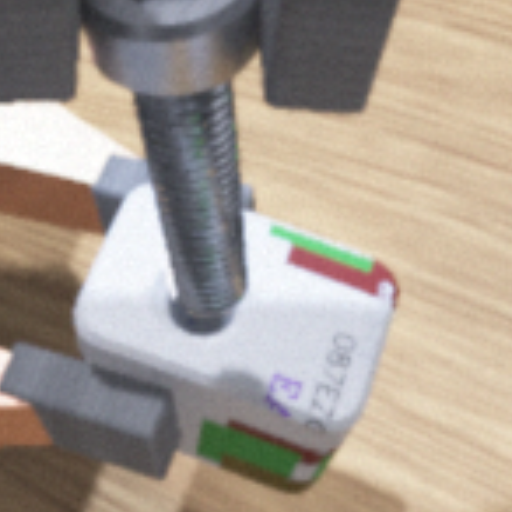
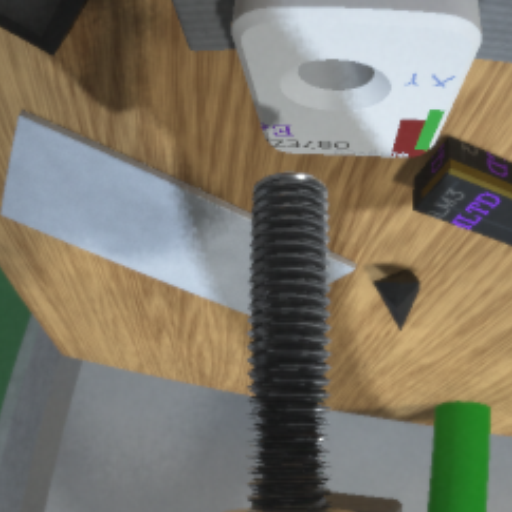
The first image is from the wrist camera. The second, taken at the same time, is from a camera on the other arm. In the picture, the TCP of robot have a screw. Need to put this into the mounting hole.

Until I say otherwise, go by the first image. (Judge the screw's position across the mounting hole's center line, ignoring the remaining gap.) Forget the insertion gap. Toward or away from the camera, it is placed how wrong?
Too much toward the camera
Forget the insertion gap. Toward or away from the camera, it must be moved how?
Away from the camera
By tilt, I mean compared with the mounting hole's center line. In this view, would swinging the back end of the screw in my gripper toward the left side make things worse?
Yes
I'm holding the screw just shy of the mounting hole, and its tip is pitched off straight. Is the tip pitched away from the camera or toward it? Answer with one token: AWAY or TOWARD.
TOWARD
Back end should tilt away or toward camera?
toward
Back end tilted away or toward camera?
away
